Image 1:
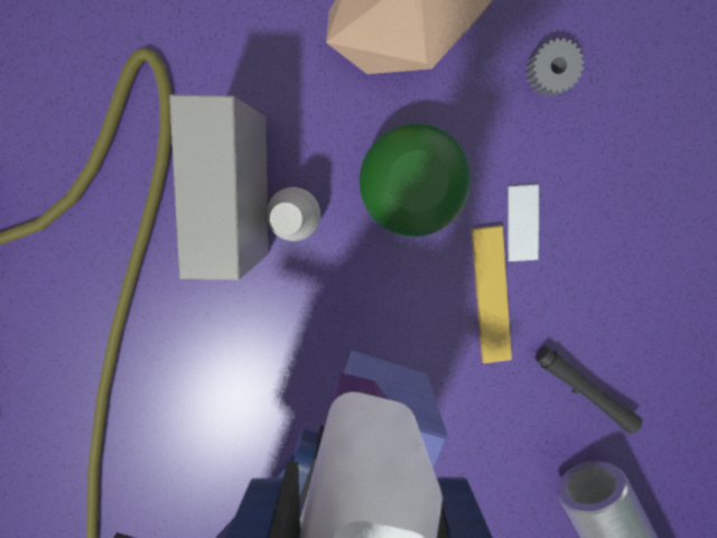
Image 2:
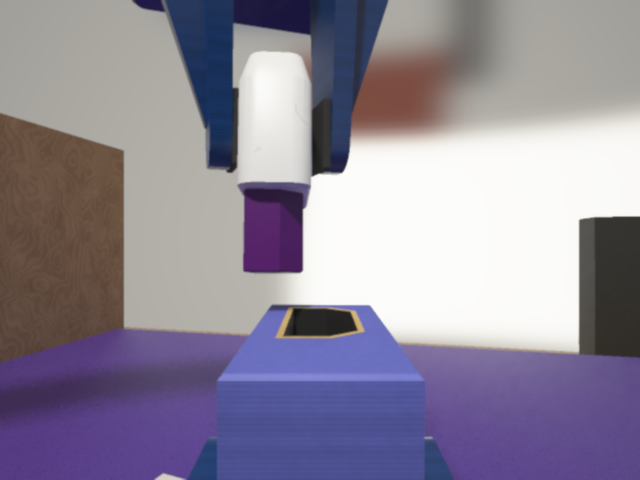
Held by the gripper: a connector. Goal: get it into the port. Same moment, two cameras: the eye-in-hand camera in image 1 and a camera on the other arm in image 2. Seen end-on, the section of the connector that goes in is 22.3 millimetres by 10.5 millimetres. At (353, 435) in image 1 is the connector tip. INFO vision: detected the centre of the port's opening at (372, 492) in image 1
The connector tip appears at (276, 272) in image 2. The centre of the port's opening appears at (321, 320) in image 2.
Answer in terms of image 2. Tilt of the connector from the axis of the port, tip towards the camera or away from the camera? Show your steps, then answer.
If it were straight, the connector would be seen about 85° from end-on
It's seen about 91° from end-on
Its rear end leans 91 - 85 = 6° away from the camera, so its tip points towards the camera
Final answer: towards

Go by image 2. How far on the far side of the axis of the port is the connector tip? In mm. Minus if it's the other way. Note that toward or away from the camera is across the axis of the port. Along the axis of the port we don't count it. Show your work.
Image 2: tip at (276, 272), port at (321, 320)
Image 1: tip at (353, 435), port at (372, 492)
Let g be the gap along the axis, d the offset away from image 2's camera, and s the offset to the right in image 2
s ≈ -8.2 mm
In image 2 it looks 9.3 mm out along the axis: 0.98 g + 0.2 d + 0.01 s = 9.3
In image 1 it looks -9.6 mm out along the axis: 0.61 g - 0.76 d + 0.25 s = -9.6
Solving: g = 6.5 mm, d = 15.1 mm
Final answer: 15.1

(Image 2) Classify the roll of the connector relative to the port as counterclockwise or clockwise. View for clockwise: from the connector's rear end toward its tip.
counterclockwise
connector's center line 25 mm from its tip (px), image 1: (357, 523)
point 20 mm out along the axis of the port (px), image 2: (321, 198)
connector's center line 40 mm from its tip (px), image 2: (277, 80)
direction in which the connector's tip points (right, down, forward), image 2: [0.00, 1.00, -0.09]
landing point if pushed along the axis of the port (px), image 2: (276, 305)
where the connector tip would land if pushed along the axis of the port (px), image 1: (353, 417)

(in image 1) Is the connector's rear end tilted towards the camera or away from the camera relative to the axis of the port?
towards

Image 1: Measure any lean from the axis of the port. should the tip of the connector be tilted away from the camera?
no

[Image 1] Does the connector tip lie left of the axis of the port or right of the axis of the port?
left
